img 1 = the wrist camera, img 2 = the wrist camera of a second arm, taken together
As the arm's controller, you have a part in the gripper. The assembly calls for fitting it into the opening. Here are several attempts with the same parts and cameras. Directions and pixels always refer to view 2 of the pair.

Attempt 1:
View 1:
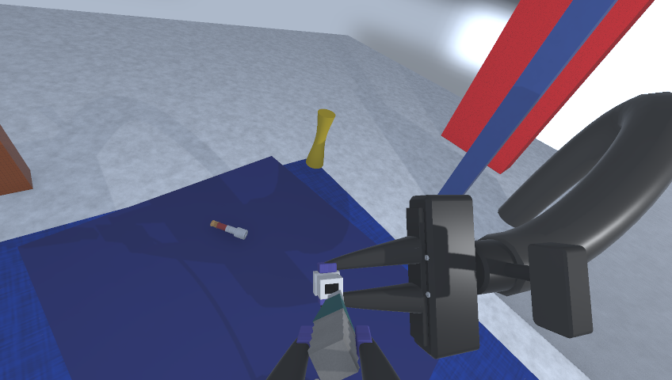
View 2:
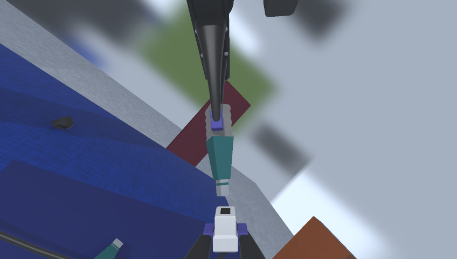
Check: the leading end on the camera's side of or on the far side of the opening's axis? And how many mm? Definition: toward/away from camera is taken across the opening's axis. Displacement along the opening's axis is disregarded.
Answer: camera's side, 0.1 mm
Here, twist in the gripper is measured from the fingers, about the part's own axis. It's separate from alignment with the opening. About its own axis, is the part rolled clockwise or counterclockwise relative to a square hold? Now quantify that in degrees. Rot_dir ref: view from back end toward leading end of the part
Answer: counterclockwise, 24.5°
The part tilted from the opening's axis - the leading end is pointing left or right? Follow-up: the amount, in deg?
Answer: right, 3.4°
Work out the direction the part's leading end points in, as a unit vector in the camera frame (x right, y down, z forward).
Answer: [0.08, 0.95, -0.30]

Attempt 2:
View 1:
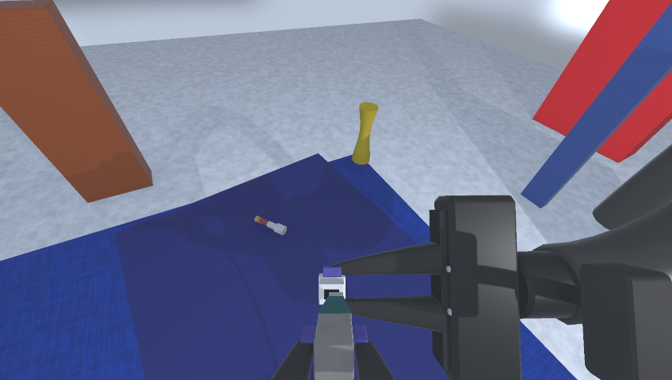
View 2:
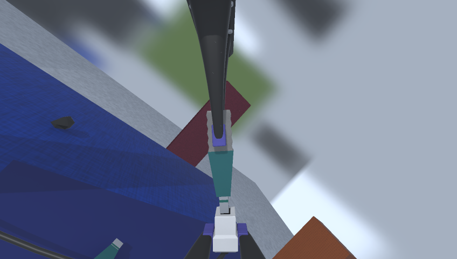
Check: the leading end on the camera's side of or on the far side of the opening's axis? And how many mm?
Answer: camera's side, 3.6 mm
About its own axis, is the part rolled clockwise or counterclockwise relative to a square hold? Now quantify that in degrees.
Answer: 0.0°
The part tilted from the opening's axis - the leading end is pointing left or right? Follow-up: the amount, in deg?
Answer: right, 2.8°
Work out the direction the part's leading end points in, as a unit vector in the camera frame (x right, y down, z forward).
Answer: [0.06, 1.00, -0.04]

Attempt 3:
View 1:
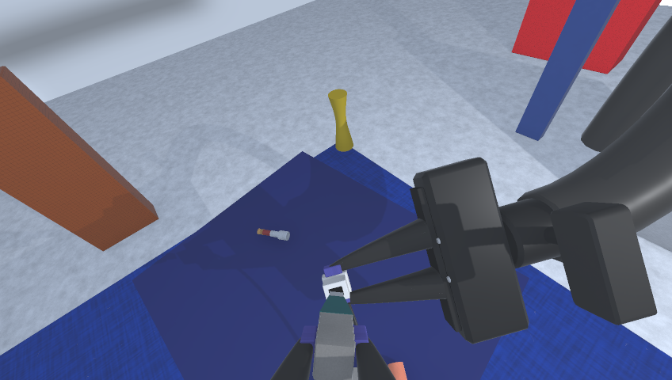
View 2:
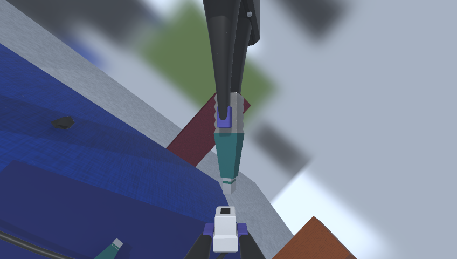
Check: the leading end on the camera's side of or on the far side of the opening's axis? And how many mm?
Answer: camera's side, 1.2 mm
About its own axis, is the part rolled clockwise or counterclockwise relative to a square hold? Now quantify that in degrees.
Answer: clockwise, 5.4°
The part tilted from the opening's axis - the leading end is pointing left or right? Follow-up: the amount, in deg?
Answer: left, 0.8°
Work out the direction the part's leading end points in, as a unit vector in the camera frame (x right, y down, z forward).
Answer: [-0.01, 1.00, -0.02]

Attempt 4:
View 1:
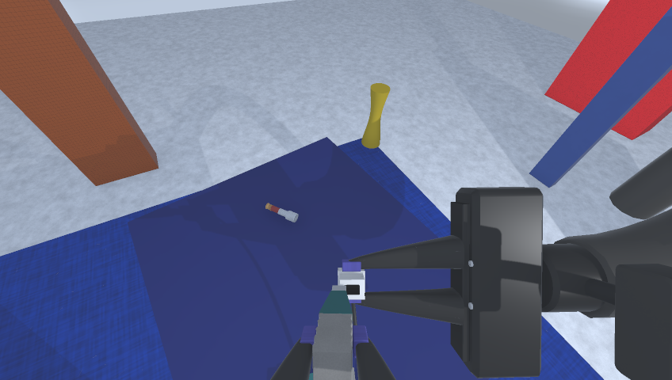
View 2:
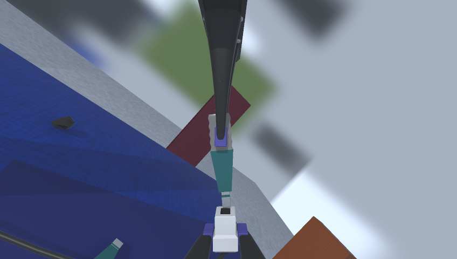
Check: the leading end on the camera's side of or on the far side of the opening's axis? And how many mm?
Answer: far side, 9.7 mm
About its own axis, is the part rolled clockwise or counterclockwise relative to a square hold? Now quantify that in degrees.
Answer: counterclockwise, 0.1°
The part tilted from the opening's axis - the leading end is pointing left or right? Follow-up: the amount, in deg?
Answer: right, 4.2°
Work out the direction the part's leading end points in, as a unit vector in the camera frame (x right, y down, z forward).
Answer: [0.08, 0.99, -0.07]

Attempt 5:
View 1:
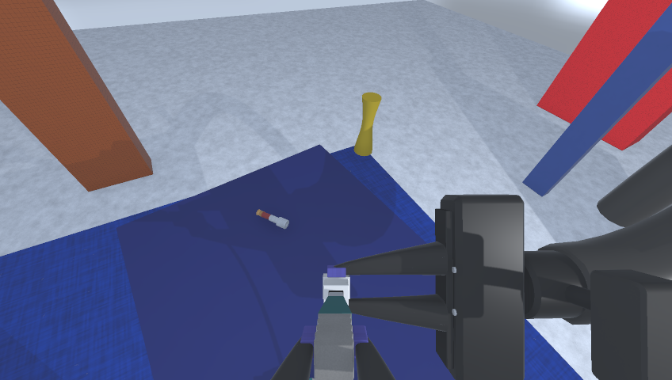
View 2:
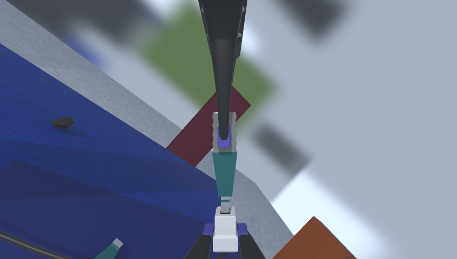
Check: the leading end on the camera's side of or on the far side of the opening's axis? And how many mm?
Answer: 0.0 mm
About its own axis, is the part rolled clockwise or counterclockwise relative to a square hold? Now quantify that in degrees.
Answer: 0.0°
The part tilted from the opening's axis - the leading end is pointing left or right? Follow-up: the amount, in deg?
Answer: 0.0°
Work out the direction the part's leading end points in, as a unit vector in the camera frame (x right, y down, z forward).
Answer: [0.01, 1.00, -0.03]
